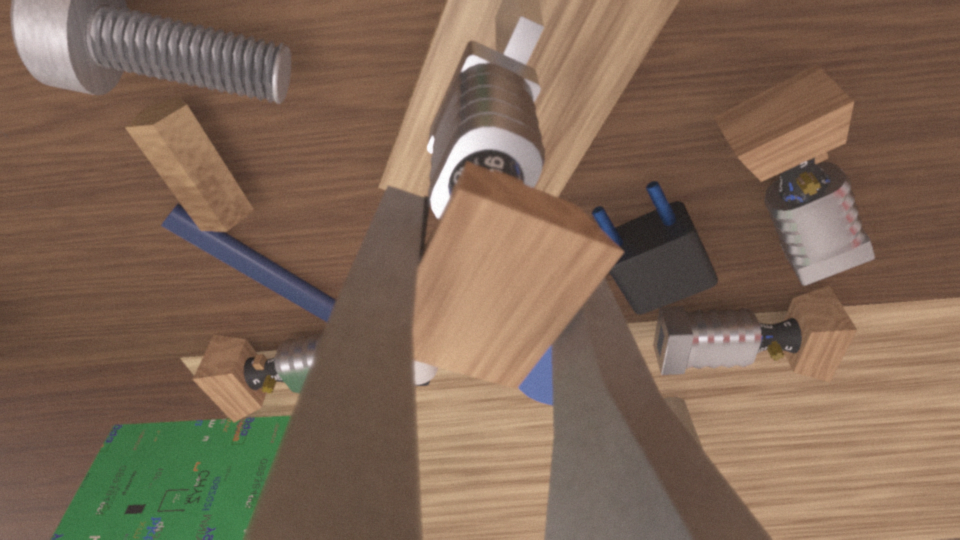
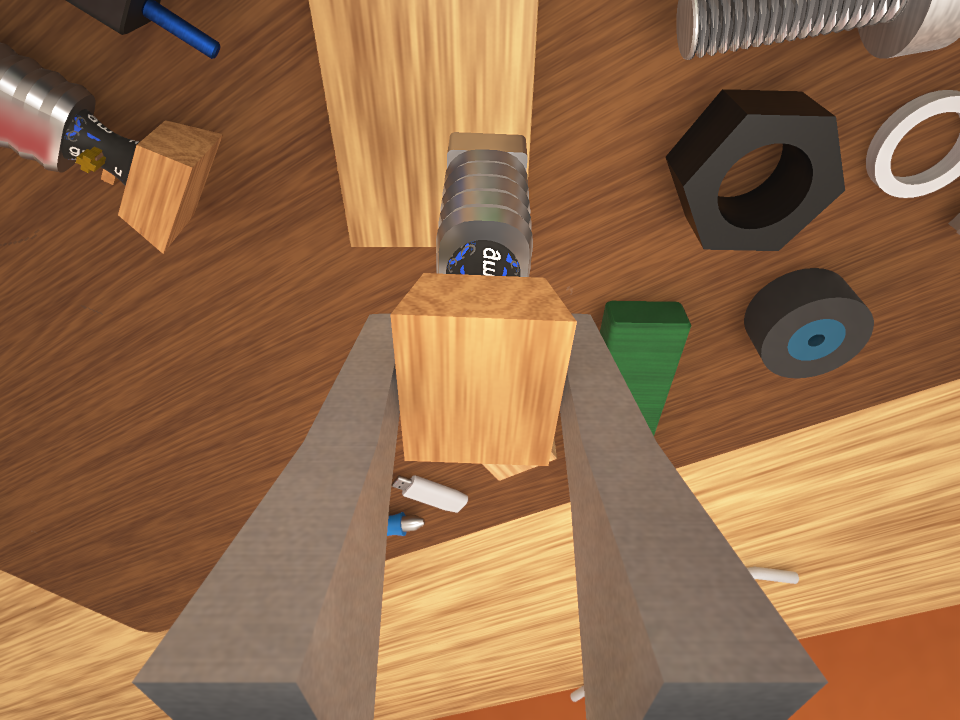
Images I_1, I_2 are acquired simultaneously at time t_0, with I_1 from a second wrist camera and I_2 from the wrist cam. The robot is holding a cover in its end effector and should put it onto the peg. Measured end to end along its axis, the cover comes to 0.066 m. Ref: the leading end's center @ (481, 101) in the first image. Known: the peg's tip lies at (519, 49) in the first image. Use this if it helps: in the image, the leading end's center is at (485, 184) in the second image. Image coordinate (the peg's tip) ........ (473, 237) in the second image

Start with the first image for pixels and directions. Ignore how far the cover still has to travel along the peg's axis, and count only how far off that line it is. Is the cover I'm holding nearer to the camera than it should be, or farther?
It's farther than it should be.

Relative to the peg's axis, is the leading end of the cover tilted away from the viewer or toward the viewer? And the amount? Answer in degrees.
away, 1°

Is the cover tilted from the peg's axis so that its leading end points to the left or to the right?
left

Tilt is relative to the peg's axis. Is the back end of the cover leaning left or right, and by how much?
Right, 2°

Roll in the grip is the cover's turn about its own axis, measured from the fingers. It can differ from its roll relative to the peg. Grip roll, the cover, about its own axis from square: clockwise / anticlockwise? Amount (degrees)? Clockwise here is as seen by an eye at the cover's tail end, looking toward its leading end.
clockwise, 2°

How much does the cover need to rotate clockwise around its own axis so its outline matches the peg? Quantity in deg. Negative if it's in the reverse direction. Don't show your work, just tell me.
-2

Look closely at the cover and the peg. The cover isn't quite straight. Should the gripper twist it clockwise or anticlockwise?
anticlockwise

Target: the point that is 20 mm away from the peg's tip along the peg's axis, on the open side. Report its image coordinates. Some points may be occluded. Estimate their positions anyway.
(523, 90)

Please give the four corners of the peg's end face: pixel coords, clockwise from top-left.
(521, 16), (544, 27), (518, 80), (496, 70)

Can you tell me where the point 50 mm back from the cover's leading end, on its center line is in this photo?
(488, 234)

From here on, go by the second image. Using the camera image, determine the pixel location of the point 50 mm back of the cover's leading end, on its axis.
(481, 327)

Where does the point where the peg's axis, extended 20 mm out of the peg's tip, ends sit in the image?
(472, 283)

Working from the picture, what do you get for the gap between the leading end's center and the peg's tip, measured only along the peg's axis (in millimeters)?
1 mm

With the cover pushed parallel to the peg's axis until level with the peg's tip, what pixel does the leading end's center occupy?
(485, 183)

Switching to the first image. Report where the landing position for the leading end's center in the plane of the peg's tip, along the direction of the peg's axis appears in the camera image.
(481, 100)

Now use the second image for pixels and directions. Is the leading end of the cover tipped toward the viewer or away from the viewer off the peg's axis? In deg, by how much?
toward, 2°

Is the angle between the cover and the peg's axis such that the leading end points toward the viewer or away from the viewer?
toward
